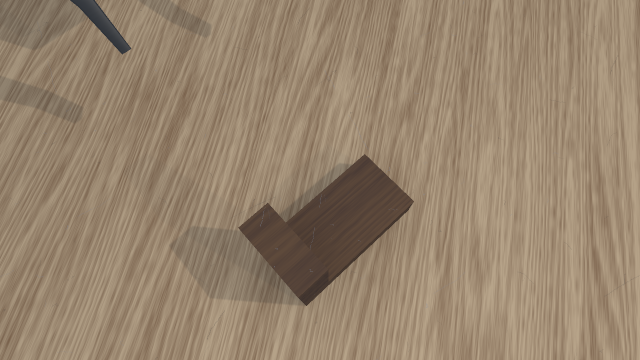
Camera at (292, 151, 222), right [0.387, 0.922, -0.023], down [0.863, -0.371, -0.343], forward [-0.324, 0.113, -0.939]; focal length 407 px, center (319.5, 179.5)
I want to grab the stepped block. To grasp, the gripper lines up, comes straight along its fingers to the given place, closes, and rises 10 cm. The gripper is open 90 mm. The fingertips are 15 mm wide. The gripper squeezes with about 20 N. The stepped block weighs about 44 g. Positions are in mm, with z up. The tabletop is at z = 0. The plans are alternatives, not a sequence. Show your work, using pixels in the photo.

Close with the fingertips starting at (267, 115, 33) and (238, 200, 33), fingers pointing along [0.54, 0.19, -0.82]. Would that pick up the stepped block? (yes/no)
Open fingertips: (233, 307) and (377, 179)
Their height above the table: 33 mm
Way in: clear.
The fingers overlap it by 33 mm from their tips.
Width at the pads: 15 mm
Once gripped, the pads press on it head-on.
Weight: about 44 g
Center of mass: (321, 237)
The pads can hold that.
Answer: yes

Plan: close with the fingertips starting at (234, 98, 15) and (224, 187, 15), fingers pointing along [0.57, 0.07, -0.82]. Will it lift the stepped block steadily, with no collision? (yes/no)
Open fingertips: (188, 260) and (340, 177)
Their height above the table: 15 mm
Way in: a finger hits the stepped block at (346, 170).
Answer: no

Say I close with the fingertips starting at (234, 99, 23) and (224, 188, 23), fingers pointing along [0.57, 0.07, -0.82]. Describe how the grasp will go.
Open fingertips: (185, 257) and (343, 171)
Their height above the table: 23 mm
Way in: clear.
Between the pads: nothing. They close 3 mm to the side of it.
Answer: The fingers miss it, and close on air.

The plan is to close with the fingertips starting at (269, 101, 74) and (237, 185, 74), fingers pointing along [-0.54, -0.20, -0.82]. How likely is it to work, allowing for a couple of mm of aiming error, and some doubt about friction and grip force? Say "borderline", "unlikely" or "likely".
Open fingertips: (168, 323) and (353, 157)
Their height above the table: 74 mm
Way in: clear.
Between the pads: nothing. They close 10 mm short of it.
Answer: unlikely
